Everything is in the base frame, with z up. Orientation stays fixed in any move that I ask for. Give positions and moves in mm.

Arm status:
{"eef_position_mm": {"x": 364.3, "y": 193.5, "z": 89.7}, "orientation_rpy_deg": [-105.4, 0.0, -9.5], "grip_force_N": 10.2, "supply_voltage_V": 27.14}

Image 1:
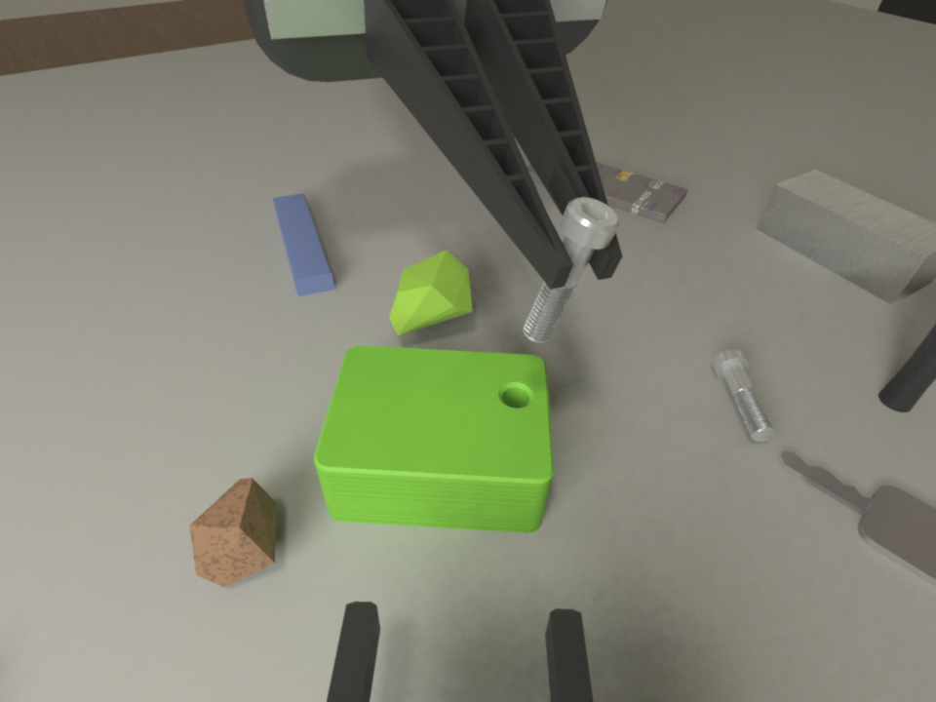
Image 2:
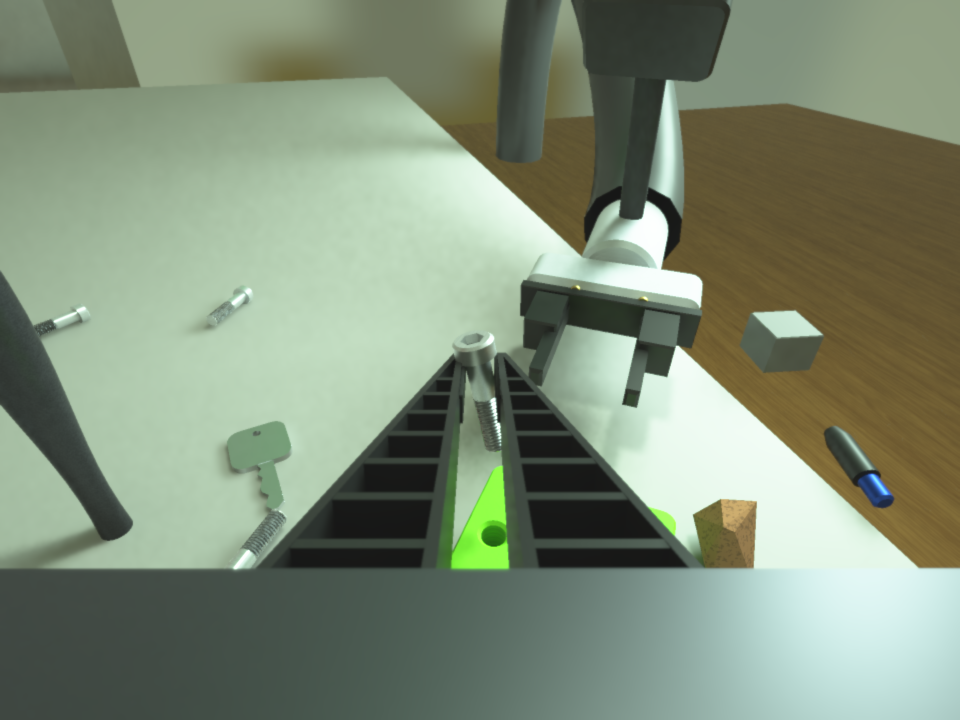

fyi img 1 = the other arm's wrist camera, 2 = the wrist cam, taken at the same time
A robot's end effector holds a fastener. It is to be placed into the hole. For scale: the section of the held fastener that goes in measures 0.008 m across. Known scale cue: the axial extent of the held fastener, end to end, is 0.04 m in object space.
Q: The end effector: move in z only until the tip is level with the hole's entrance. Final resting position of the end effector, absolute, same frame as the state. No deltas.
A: {"x": 364.3, "y": 193.5, "z": 55.0}
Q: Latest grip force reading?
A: 10.2 N
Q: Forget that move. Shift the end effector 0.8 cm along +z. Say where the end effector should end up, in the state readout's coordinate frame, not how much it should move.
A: {"x": 364.3, "y": 193.5, "z": 97.7}
